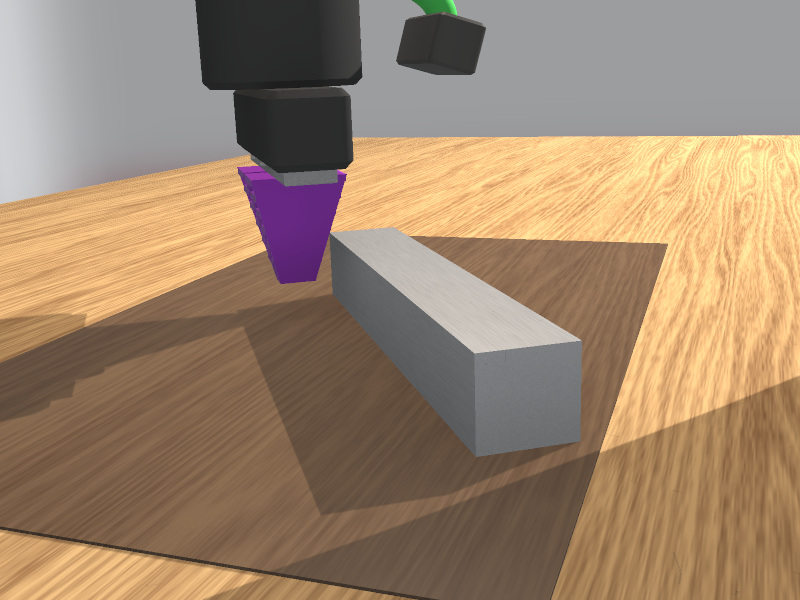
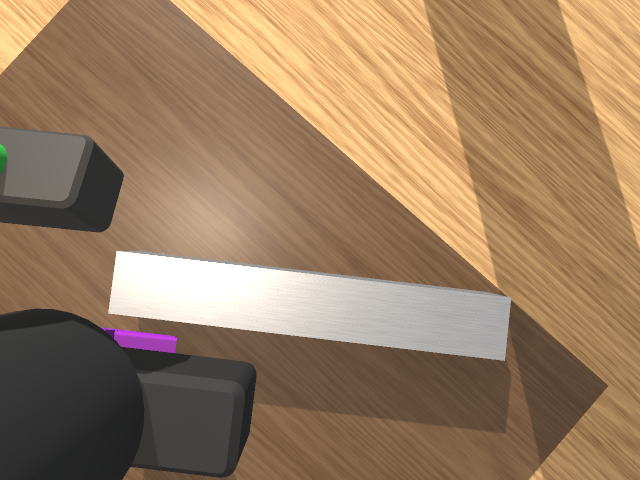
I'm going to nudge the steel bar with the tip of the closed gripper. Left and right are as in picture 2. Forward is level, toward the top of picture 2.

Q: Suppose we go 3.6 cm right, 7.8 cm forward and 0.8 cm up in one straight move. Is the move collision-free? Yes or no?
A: No
